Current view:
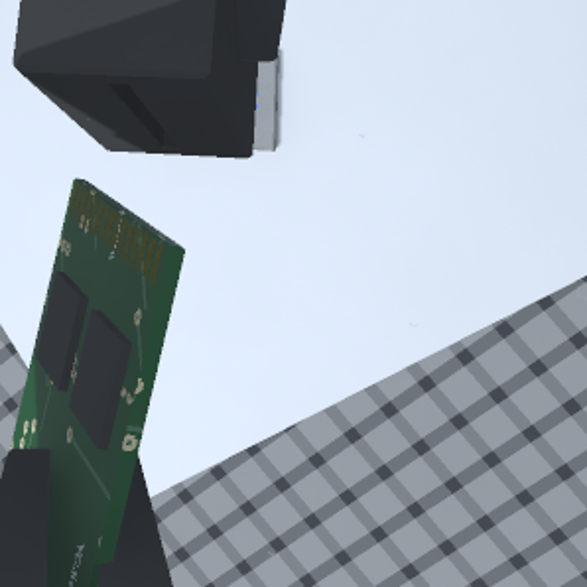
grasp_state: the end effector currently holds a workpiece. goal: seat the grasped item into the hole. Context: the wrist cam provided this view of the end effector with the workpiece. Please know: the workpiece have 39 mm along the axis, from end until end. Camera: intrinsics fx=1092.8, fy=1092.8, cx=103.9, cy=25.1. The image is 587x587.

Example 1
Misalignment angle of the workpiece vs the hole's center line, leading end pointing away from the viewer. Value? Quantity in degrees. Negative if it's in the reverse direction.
-16
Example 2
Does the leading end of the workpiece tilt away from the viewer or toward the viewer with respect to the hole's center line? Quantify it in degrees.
16° toward
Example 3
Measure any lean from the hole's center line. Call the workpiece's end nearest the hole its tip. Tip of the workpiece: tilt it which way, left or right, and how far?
8° to the left
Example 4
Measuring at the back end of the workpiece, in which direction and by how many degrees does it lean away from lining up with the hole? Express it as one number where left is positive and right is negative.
+8°
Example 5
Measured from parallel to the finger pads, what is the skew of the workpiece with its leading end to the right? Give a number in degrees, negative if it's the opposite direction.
12
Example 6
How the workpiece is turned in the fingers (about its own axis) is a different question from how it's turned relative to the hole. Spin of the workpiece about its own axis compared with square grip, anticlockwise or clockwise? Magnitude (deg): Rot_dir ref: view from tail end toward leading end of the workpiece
16° clockwise
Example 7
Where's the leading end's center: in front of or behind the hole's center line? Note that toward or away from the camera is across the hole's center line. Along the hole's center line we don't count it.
in front
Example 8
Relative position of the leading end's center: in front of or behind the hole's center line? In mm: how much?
7.7 mm in front
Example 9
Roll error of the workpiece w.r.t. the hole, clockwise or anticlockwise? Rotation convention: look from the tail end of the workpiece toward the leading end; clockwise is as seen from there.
clockwise
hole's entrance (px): [146, 120]
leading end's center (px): [122, 208]
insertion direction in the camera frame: [0.10, -0.95, 0.29]
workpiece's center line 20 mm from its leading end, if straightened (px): [103, 414]
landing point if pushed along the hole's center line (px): [132, 103]
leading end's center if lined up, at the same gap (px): [137, 218]
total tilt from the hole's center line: 18°
